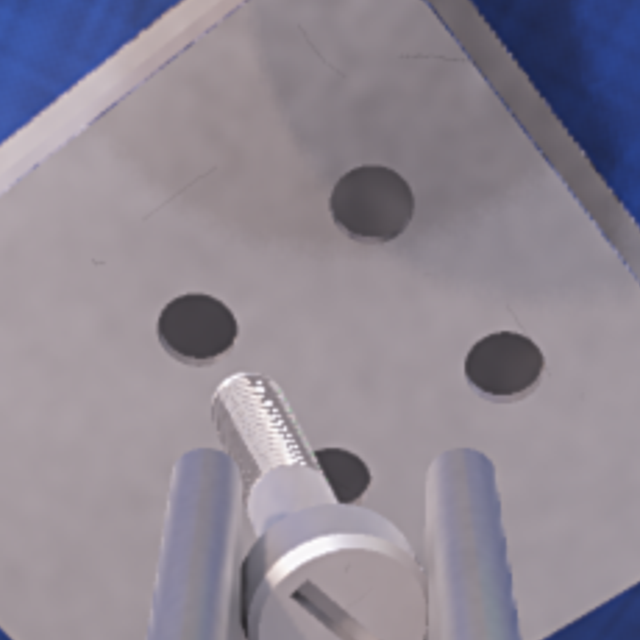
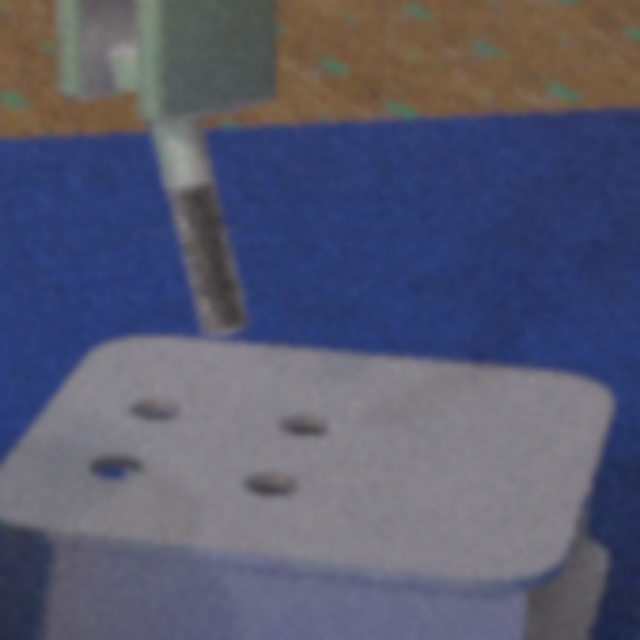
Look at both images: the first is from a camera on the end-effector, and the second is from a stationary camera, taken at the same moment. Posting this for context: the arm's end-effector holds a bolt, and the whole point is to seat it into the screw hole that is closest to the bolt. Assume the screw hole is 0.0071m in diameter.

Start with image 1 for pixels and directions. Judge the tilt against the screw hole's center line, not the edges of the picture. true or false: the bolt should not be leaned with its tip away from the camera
true
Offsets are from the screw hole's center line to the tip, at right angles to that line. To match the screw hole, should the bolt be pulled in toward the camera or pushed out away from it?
Pushed out
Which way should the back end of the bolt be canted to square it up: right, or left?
It should be canted left.
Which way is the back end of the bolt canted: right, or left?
It's canted right.
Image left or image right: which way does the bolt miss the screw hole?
Image right
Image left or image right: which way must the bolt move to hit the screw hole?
Image left
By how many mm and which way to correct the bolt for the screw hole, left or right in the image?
5 mm left
